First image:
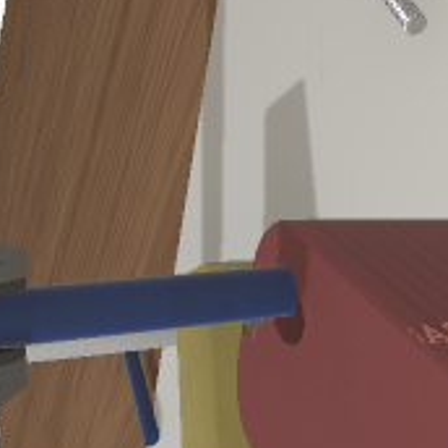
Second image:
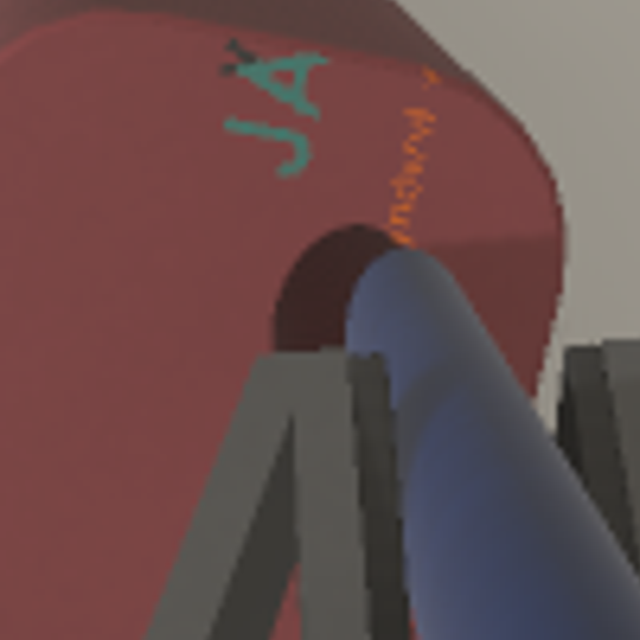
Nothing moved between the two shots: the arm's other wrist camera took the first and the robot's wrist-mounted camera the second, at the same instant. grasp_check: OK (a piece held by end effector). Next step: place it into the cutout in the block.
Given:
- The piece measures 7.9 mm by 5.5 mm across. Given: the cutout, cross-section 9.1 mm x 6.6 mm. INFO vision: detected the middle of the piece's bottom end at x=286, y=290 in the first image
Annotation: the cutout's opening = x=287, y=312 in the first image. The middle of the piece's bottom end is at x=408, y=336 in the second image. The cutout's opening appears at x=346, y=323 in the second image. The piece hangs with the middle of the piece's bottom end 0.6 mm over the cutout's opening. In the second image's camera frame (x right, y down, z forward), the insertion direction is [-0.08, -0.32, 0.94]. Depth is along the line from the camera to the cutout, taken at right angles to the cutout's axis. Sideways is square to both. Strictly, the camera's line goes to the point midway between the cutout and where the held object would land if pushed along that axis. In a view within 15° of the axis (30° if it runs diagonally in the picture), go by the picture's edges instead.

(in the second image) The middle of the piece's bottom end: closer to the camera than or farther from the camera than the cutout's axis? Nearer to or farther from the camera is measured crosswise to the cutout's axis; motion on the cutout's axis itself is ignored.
farther
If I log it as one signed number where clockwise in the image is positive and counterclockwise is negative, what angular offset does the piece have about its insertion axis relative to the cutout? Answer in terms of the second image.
-14°
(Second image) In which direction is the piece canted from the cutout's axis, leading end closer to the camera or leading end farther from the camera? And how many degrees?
farther, 7 degrees
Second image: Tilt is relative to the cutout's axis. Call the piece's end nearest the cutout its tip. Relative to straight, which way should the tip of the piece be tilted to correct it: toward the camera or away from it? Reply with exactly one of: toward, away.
toward
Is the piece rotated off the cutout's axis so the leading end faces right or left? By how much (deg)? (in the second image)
right, 1 degree
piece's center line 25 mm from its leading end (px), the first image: x=45, y=314
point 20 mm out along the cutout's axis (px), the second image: x=408, y=469
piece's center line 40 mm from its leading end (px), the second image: x=510, y=584
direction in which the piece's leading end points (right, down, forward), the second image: [-0.01, -0.22, 0.97]
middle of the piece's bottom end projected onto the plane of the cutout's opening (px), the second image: x=406, y=333
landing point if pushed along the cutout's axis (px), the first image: x=290, y=290
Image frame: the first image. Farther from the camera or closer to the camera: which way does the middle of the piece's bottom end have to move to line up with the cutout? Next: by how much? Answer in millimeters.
farther, 1 mm
